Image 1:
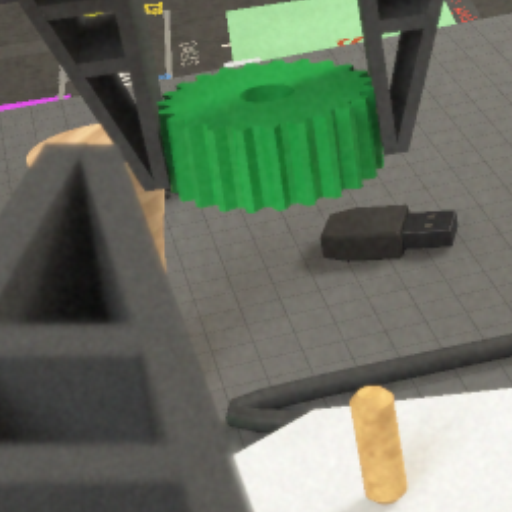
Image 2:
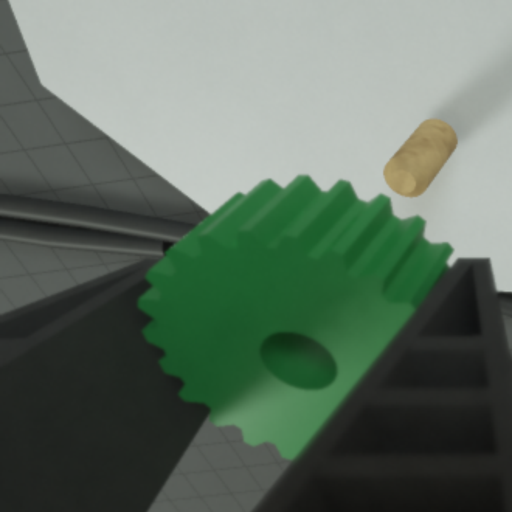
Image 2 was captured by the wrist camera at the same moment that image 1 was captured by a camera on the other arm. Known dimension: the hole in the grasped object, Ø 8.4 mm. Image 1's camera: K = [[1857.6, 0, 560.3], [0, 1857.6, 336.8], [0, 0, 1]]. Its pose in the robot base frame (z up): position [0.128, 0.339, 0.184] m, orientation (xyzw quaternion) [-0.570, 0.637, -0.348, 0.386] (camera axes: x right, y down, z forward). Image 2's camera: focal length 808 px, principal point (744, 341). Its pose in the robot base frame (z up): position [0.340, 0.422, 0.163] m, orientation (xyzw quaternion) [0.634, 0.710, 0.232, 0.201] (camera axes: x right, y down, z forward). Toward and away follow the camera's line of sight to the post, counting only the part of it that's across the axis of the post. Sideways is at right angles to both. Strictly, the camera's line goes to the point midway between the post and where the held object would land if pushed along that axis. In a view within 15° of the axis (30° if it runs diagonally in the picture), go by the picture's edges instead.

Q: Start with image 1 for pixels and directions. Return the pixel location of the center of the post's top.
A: (370, 391)
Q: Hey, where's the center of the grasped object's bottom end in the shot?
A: (277, 171)
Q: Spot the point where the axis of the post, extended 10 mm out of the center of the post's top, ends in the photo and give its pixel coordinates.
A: (361, 339)
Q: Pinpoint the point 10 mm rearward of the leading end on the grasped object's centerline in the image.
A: (269, 110)
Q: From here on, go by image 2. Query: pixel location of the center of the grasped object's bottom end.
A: (347, 298)
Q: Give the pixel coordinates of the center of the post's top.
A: (402, 181)
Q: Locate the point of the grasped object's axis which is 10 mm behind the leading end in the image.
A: (310, 346)
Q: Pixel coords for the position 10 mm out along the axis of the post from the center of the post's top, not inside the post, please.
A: (382, 207)
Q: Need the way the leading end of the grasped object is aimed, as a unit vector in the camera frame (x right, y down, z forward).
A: [0.03, -0.60, 0.80]
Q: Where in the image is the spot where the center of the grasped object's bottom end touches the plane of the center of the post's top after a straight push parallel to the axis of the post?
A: (448, 158)
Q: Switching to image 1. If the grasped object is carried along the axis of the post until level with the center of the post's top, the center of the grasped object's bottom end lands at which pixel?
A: (320, 411)
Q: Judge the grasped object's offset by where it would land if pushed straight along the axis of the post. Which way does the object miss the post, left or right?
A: left
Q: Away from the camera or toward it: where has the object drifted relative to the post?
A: Toward it
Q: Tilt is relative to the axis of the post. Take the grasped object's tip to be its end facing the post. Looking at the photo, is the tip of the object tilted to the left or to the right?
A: To the left.
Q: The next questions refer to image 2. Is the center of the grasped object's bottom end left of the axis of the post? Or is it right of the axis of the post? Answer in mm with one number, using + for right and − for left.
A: 3.5
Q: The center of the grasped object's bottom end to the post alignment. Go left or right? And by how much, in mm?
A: left, 3.5 mm
